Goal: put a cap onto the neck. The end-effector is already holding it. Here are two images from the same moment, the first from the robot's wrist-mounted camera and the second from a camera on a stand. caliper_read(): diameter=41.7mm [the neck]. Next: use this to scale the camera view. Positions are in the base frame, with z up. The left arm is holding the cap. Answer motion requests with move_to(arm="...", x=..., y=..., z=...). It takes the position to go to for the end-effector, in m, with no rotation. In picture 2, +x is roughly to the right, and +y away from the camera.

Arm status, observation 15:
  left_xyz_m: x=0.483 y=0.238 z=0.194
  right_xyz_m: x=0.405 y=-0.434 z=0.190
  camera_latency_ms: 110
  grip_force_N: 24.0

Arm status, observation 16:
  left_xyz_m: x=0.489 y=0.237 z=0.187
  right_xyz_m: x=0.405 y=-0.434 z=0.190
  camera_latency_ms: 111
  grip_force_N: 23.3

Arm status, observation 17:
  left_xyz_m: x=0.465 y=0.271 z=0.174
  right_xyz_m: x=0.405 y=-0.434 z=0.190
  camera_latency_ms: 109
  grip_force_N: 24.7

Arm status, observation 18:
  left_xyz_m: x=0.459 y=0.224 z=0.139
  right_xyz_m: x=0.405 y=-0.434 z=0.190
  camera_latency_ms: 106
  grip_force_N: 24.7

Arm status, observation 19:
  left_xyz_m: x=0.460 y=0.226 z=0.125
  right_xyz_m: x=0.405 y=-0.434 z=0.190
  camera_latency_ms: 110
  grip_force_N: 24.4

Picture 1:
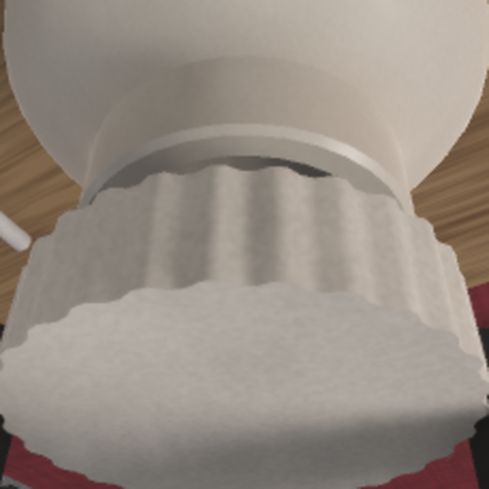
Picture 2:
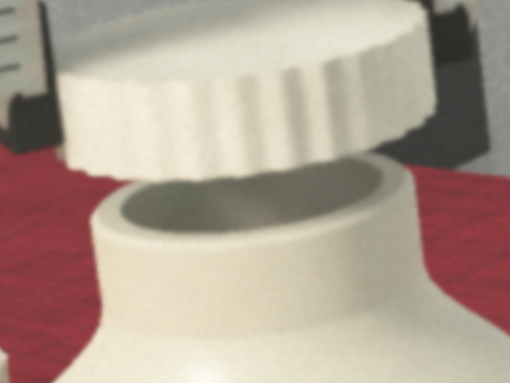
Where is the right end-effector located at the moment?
x=0.405 y=-0.434 z=0.190
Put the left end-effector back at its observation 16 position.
move_to(arm="left", x=0.489, y=0.237, z=0.187)
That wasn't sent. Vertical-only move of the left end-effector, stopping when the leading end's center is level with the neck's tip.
move_to(arm="left", x=0.460, y=0.226, z=0.116)
